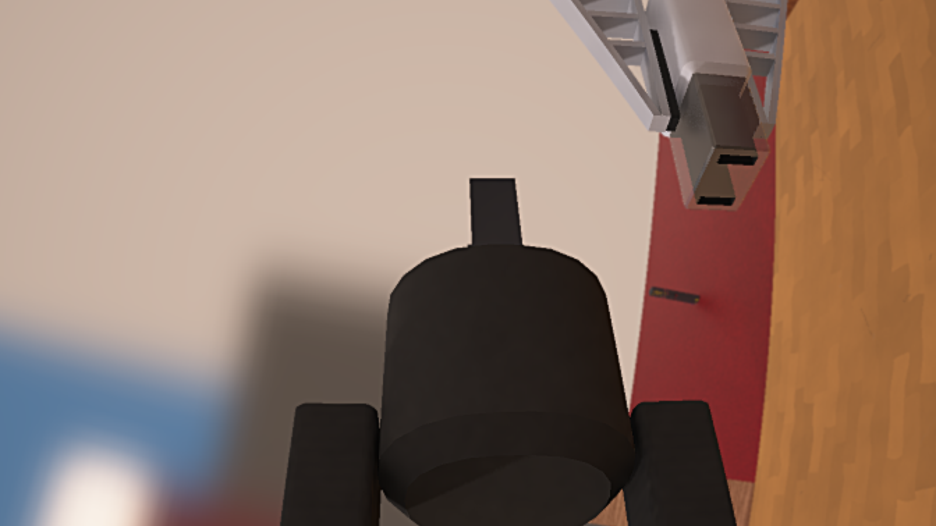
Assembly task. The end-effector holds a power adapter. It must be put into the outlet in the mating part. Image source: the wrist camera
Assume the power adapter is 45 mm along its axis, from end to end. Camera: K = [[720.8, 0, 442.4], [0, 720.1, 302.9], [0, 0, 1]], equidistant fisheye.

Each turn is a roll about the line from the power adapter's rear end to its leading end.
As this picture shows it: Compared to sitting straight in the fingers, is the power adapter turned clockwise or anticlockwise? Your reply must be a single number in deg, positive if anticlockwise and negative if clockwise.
0
